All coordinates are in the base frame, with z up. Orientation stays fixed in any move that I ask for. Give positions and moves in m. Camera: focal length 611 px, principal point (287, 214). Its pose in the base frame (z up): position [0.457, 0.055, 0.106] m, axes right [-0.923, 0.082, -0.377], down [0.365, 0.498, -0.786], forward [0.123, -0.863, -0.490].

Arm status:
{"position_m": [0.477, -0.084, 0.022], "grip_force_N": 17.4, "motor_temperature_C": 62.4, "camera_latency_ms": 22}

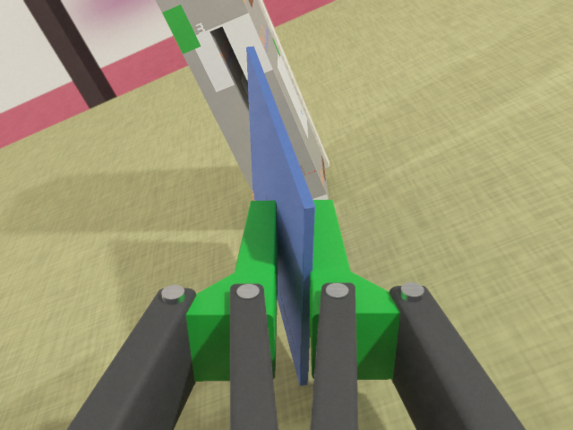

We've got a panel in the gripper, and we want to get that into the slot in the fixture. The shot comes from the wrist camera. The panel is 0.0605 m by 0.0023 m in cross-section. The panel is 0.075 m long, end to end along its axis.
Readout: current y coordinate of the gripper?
-0.084
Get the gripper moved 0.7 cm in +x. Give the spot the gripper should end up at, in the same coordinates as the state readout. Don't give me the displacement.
[0.484, -0.084, 0.022]
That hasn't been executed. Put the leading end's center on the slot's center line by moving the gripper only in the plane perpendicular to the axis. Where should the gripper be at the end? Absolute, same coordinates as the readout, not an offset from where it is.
[0.477, -0.084, 0.023]
